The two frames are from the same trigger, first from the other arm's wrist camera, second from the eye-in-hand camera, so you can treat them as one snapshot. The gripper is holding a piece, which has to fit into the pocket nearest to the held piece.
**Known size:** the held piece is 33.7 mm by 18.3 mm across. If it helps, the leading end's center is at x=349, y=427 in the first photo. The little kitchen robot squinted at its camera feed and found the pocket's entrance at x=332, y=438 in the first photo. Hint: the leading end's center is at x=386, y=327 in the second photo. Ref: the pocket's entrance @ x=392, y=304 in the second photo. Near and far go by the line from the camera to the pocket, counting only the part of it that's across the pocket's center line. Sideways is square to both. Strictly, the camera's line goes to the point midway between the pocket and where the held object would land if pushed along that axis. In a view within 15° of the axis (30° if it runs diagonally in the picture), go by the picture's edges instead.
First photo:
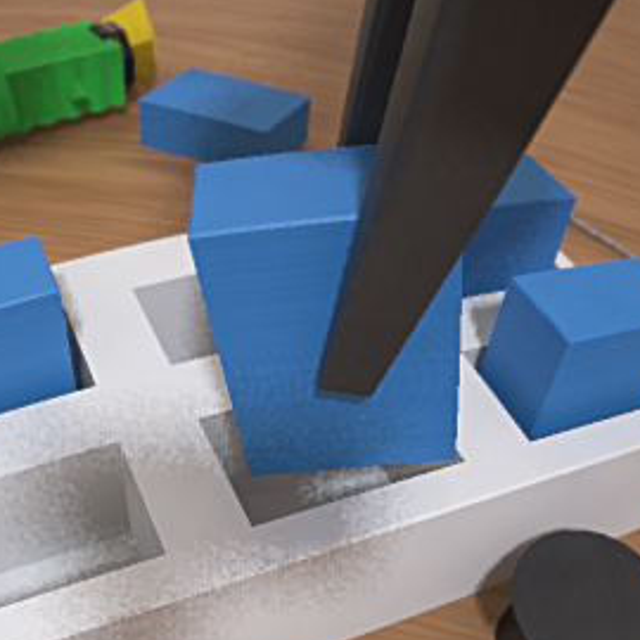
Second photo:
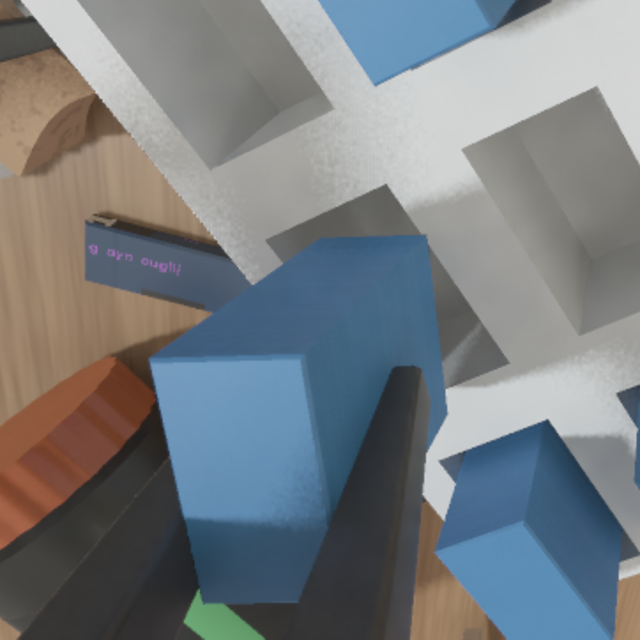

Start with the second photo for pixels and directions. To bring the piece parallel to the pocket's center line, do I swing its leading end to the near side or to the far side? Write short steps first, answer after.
Leading end at x=386, y=327
30 mm back along its center line: x=315, y=410
If it were straight, that would be at x=323, y=446
The difference has a component of 26.4 px to the near side
At about 5.28 px/mm, that's 26.4 / 5.28 = 5.0 mm
Its back end leans asin(5.0 / 30) = 10° that way, so its leading end points to the far side
Final answer: near side
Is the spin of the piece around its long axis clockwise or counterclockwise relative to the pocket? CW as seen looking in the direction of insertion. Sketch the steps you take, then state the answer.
Across its leading end, its midline runs from x=337, y=328 to x=435, y=326
Matched to the pocket, that would run from x=344, y=346 to x=429, y=308
So it's rolled about 23° clockwise
Final answer: clockwise
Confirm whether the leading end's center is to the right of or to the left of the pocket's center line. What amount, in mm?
right, 1.1 mm
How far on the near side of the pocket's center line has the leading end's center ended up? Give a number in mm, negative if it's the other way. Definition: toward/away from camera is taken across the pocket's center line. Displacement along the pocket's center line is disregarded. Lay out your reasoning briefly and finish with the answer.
The second photo: leading end at x=386, y=327, pocket at x=392, y=304
The first photo: leading end at x=349, y=427, pocket at x=332, y=438
Let g be the gap along the axis, d the offset away from the second photo's camera, and s the offset to the right in the second photo
s ≈ 1.1 mm
In the second photo it looks 4.0 mm out along the axis: 0.6 g + 0.8 d = 4.0
In the first photo it looks 2.4 mm out along the axis: 0.67 g - 0.29 d + 0.68 s = 2.4
Solving: g = 3.5 mm, d = 2.4 mm
Final answer: -2.4
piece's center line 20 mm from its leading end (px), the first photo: x=340, y=341
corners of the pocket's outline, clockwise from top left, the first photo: x=197, y=418, x=398, y=366, x=465, y=461, x=251, y=527
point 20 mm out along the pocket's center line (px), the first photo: x=347, y=354
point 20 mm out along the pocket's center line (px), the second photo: x=354, y=374
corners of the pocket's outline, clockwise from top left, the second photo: x=264, y=240, x=386, y=183, x=510, y=363, x=396, y=408
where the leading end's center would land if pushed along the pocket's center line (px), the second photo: x=392, y=316
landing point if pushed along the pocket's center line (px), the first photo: x=347, y=441
